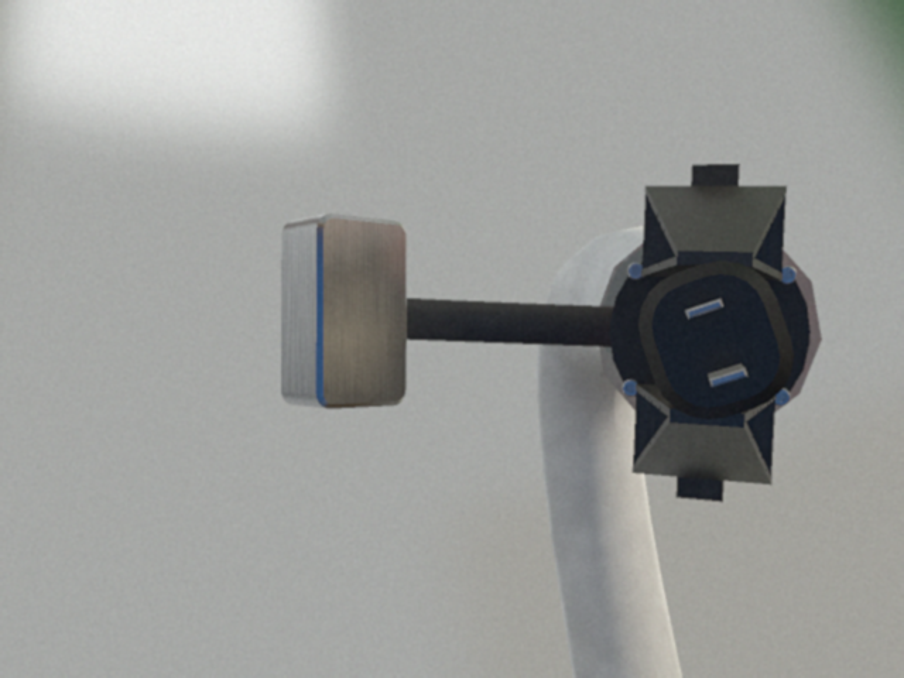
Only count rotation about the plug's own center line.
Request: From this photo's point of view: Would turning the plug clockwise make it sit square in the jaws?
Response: yes

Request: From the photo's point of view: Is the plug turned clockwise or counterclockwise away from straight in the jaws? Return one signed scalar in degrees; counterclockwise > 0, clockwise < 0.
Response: +21

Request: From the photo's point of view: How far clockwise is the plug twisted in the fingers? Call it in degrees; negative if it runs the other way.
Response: -21

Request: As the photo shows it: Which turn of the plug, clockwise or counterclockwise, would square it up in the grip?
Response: clockwise
